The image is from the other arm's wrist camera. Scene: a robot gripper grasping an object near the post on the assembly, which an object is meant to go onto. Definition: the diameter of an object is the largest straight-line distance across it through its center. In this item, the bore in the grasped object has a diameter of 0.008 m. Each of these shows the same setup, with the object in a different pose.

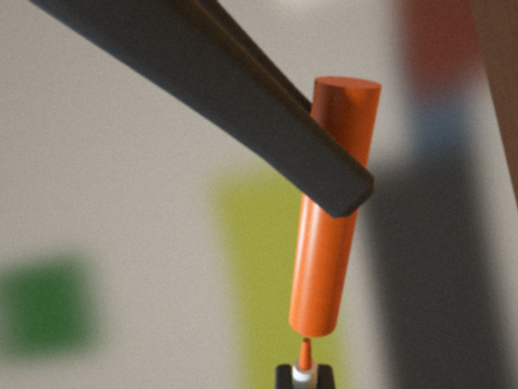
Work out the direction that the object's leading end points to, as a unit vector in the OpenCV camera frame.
[-0.07, 0.83, 0.55]

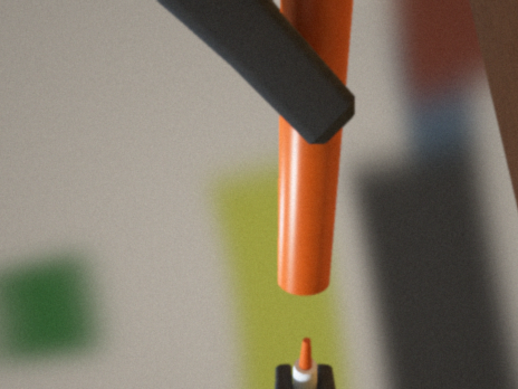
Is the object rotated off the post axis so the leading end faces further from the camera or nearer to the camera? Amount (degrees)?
nearer, 3°
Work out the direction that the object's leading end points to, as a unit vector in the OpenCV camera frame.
[-0.01, 0.86, 0.50]

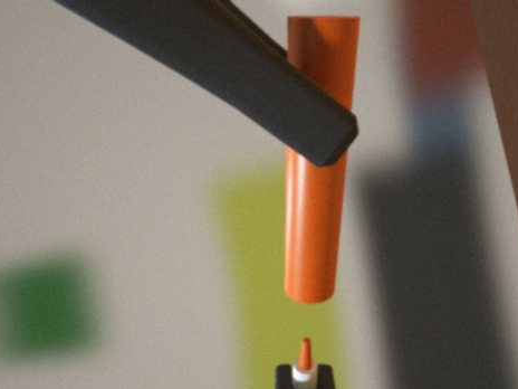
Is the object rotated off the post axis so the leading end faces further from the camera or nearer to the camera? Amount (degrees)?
0°
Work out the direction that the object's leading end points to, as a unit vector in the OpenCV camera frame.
[0.00, 0.83, 0.55]

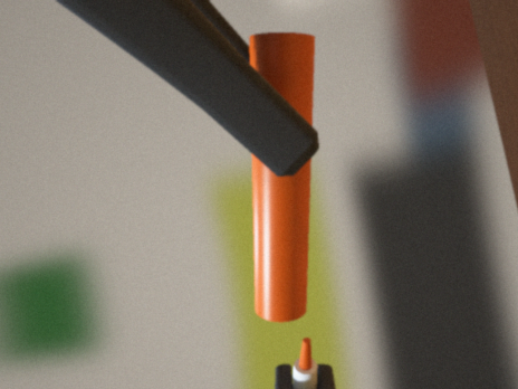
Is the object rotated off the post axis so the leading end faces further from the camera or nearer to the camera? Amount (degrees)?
nearer, 11°
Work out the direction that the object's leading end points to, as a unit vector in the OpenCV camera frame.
[0.00, 0.93, 0.37]

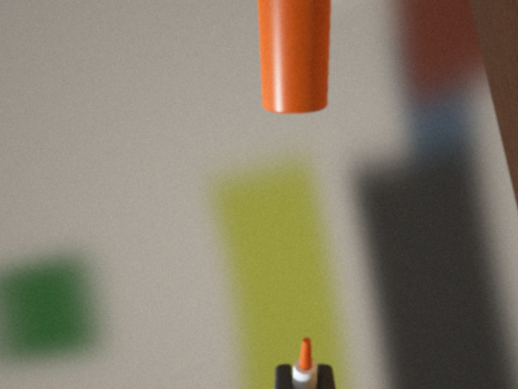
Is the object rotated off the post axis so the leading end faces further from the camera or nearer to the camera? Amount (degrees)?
0°
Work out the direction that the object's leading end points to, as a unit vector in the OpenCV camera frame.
[0.03, 0.84, 0.55]

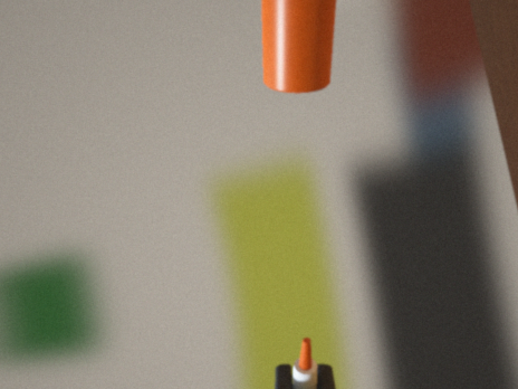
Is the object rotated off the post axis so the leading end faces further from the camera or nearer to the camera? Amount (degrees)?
further, 8°
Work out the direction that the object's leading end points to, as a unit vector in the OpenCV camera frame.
[0.00, 0.76, 0.65]

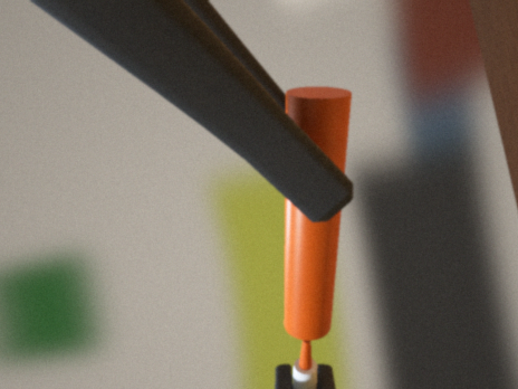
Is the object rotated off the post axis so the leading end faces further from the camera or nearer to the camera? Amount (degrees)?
0°
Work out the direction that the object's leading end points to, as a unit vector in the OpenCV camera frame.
[0.00, 0.84, 0.55]

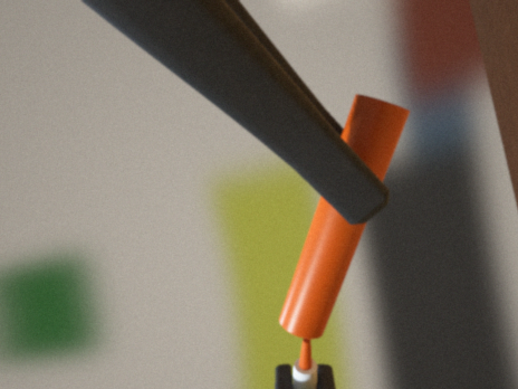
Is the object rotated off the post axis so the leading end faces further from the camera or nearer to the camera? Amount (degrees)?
nearer, 13°
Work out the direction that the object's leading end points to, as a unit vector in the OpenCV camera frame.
[-0.29, 0.89, 0.35]
